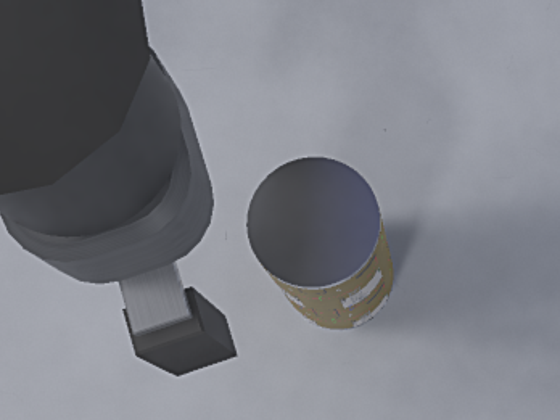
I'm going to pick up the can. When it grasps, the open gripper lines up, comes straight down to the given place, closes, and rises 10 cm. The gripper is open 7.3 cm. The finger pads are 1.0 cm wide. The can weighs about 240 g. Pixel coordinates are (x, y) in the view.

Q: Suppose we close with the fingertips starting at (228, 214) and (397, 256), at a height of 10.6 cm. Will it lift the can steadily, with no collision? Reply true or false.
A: true
